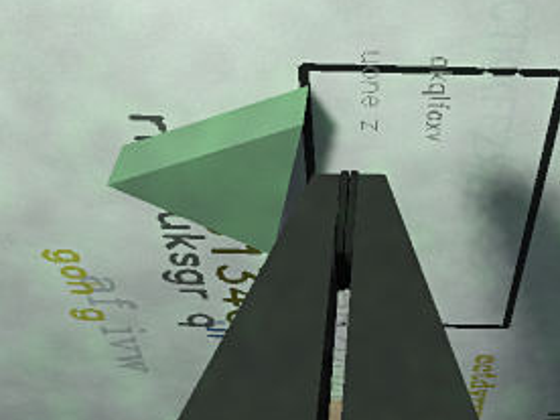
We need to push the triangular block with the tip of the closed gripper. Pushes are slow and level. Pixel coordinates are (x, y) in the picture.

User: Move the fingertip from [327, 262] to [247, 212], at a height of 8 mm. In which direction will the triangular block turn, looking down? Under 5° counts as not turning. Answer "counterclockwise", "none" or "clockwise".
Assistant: clockwise
